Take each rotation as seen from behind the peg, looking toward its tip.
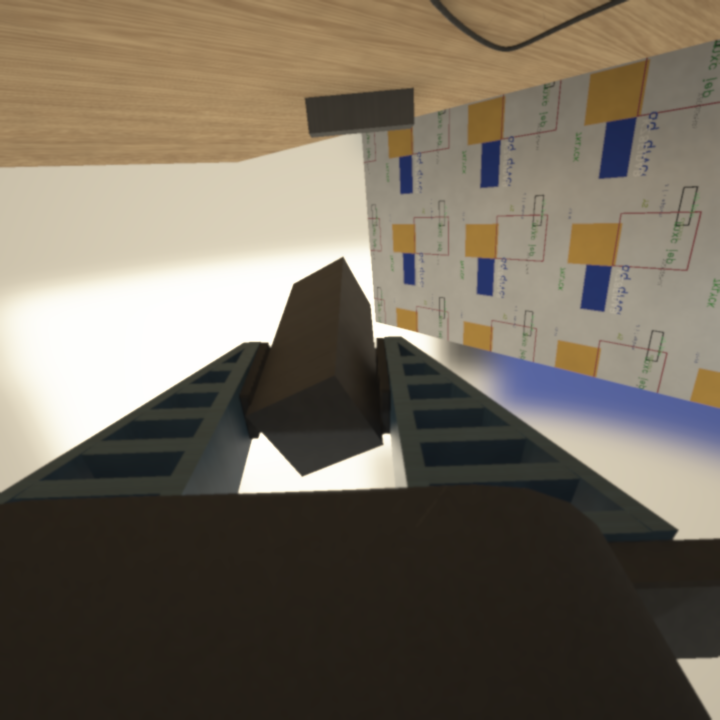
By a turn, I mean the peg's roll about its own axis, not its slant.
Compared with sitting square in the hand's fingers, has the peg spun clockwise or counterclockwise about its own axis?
counterclockwise
